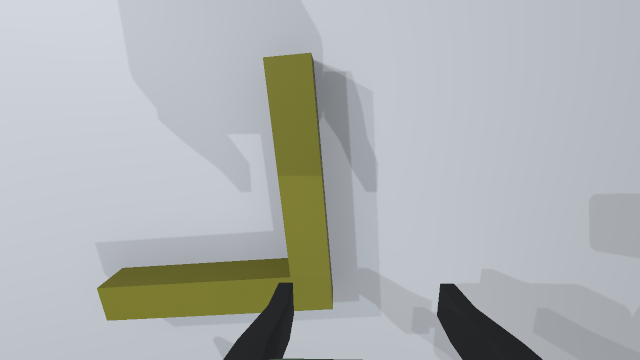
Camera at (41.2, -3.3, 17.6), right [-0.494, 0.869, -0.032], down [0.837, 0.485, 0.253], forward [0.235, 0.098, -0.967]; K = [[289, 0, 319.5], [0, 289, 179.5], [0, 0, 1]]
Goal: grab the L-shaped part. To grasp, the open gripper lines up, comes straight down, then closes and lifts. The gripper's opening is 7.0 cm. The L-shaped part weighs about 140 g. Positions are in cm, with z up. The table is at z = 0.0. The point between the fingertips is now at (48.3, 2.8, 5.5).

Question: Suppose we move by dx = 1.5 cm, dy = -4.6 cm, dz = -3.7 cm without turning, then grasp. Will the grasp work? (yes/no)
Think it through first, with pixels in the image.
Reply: Open fingertips: (223, 244) and (337, 244)
Their height above the table: 1.7 cm
Way in: clear.
The fingers overlap it by 0.6 cm from their tips.
Width at the pads: 2.3 cm
Once gripped, the pads press on it head-on.
Weight: about 140 g
Center of mass: (255, 237), 3.4 cm horizontally from the middle of where it's gripped
The pads can hold that.
Answer: yes

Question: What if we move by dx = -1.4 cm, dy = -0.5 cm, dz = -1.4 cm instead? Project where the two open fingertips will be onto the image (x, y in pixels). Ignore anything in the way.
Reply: (300, 257) and (435, 257)

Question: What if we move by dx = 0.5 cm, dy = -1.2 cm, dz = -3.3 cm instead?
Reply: (278, 259) and (395, 259)

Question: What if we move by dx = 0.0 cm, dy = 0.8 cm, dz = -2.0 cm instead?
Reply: (311, 282) and (438, 283)
